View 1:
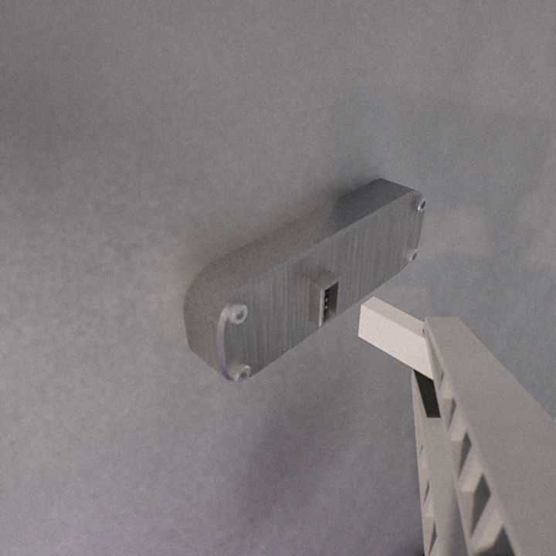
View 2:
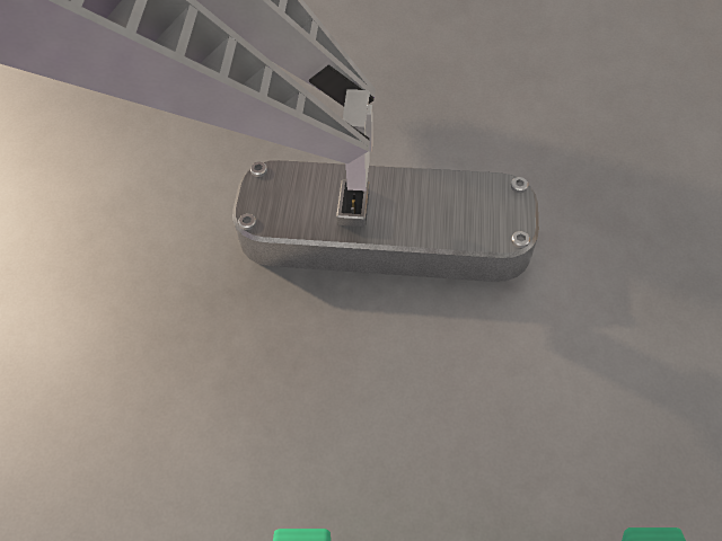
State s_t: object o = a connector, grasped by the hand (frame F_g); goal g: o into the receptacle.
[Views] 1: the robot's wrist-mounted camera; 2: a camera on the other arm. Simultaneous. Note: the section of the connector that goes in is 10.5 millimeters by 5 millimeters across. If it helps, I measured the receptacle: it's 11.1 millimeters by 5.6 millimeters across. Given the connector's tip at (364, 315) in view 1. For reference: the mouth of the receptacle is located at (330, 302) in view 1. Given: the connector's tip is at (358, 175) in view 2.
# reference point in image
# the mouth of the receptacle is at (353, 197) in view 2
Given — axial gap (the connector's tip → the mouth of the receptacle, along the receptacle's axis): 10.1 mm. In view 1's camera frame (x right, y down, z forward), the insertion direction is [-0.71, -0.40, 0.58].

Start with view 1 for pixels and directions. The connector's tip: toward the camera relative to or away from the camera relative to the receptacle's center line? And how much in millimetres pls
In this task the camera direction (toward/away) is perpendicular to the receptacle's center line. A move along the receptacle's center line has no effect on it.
1.3 mm away
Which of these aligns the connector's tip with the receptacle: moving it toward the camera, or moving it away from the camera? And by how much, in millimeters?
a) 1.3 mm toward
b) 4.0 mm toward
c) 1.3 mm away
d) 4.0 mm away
a
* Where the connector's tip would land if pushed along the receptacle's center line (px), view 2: (359, 198)
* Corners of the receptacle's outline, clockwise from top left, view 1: (324, 290), (338, 281), (336, 313), (323, 323)
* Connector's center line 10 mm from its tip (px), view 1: (396, 333)
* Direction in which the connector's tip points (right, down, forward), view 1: [-0.71, -0.40, 0.58]
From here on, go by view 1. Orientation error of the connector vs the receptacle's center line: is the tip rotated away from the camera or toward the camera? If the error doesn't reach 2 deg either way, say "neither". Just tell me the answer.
neither
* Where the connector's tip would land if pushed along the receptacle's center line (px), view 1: (335, 299)
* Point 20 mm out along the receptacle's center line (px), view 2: (350, 151)
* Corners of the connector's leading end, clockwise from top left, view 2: (351, 160), (369, 161), (365, 191), (347, 190)
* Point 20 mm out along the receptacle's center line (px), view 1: (392, 336)
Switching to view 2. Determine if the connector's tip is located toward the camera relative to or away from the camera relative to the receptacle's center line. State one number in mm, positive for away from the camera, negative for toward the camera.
-0.2
